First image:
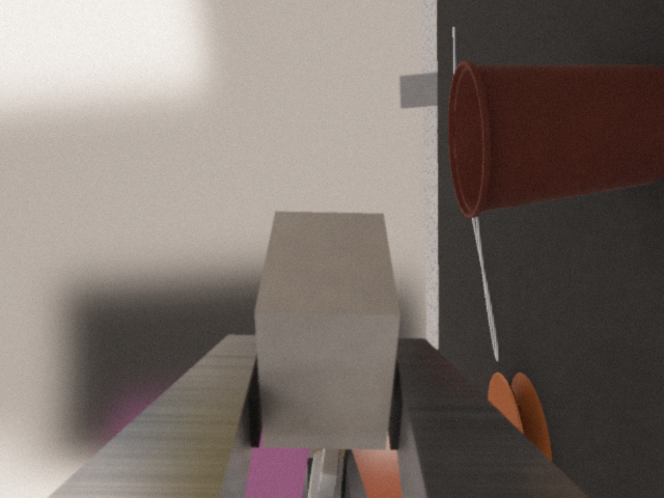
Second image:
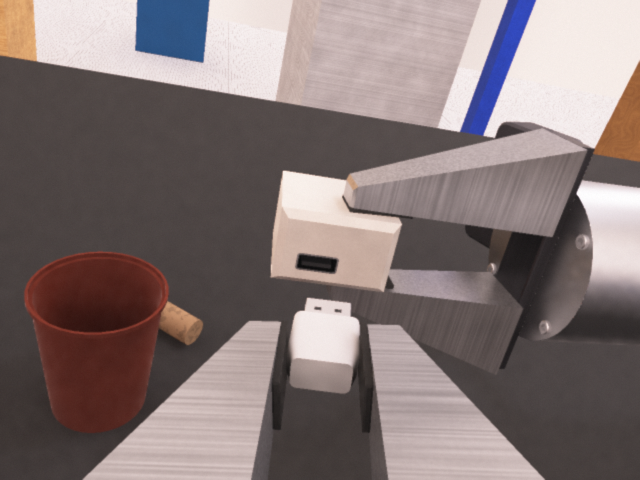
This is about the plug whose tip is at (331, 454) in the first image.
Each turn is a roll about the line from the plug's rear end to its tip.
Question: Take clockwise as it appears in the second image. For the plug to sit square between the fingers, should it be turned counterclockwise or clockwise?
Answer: Counterclockwise
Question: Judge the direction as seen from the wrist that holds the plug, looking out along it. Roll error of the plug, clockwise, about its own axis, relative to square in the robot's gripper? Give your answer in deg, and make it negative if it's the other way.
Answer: 5
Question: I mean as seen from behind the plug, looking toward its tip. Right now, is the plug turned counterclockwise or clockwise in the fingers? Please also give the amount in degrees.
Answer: Clockwise, 5 degrees
